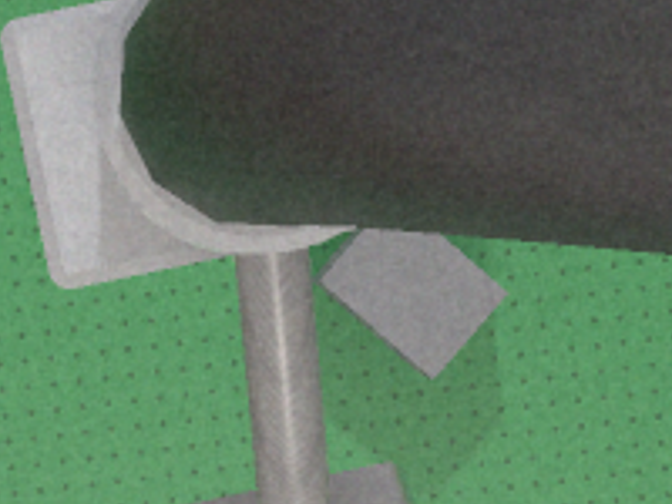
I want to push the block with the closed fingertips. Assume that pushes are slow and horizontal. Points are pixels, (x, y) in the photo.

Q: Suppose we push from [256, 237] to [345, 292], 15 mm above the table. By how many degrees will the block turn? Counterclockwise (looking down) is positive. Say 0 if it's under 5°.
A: 26
